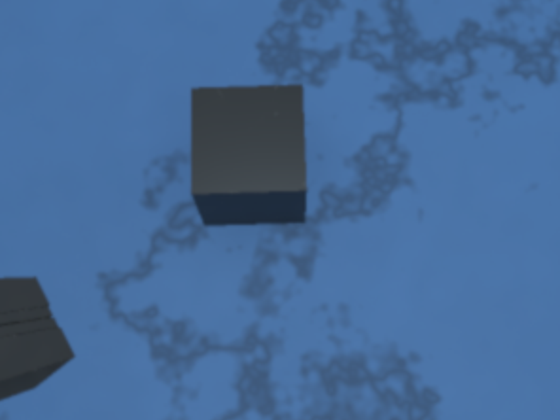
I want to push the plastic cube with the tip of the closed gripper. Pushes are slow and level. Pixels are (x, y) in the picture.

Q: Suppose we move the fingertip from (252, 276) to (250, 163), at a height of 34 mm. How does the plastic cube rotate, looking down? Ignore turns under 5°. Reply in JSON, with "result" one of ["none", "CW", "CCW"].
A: {"result": "none"}
